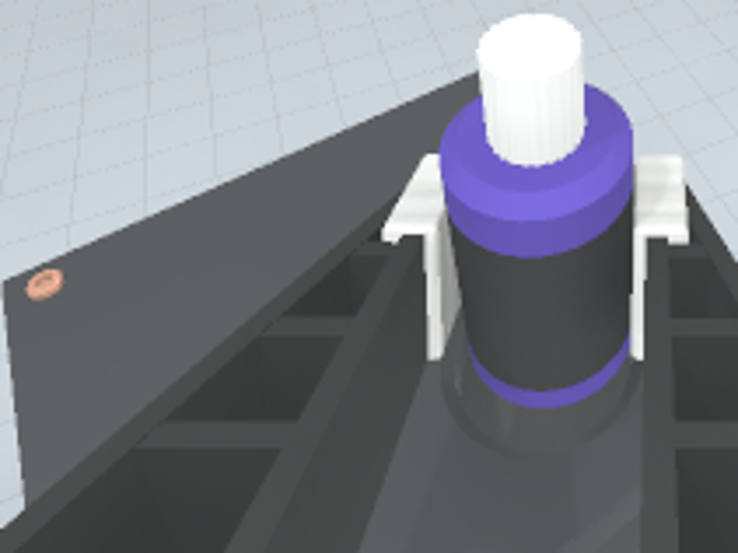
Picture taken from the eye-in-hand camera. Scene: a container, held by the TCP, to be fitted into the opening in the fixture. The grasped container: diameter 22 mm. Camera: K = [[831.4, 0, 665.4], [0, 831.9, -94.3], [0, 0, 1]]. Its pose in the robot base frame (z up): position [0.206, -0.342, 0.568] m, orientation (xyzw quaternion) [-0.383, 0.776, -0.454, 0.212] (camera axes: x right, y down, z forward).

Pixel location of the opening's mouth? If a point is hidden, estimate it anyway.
(543, 350)
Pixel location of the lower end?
(553, 334)
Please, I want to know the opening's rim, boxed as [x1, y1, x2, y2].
[455, 273, 630, 442]
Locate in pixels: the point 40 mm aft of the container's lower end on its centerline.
(535, 115)
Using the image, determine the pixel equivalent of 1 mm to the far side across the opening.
6.6
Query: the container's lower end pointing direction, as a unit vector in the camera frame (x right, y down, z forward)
[-0.02, 0.87, 0.50]
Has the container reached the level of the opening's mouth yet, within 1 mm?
No
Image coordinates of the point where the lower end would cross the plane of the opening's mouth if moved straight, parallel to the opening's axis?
(555, 369)
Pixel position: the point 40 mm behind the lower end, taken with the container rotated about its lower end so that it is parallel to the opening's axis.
(535, 115)
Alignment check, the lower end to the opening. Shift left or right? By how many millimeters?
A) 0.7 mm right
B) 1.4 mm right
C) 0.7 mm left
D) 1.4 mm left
D
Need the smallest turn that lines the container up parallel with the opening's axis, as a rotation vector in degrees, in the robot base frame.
[0, 0, 0]
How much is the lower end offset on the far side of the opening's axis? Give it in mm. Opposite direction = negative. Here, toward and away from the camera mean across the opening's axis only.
-3.1
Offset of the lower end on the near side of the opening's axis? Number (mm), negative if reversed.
3.1
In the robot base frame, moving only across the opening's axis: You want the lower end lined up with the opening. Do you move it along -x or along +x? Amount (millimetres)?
+x, 3.4 mm
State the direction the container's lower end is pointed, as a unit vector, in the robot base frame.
[0.00, 0.00, -1.00]
